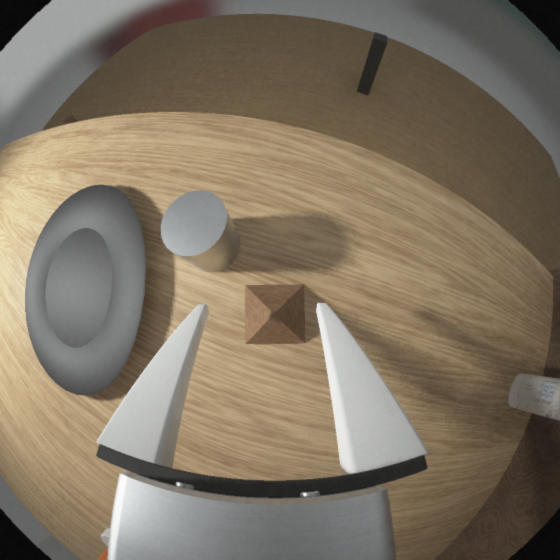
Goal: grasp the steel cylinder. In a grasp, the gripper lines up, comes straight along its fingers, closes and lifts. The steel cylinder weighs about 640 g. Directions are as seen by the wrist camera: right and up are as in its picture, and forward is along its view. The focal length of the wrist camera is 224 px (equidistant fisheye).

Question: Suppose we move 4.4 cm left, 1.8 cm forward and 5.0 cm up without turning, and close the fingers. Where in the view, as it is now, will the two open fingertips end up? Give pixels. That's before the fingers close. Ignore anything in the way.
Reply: [159, 232] and [242, 226]

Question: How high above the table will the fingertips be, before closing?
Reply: 4.0 cm

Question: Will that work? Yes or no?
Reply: Yes

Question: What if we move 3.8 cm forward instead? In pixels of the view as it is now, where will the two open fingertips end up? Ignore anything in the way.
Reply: [224, 301] and [308, 300]

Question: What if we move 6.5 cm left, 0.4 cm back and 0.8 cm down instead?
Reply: [117, 317] and [199, 322]
